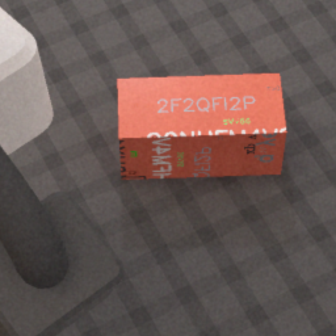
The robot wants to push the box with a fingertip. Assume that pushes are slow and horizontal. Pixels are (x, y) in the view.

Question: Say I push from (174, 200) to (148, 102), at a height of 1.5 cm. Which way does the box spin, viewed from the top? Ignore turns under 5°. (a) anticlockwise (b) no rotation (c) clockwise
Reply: c
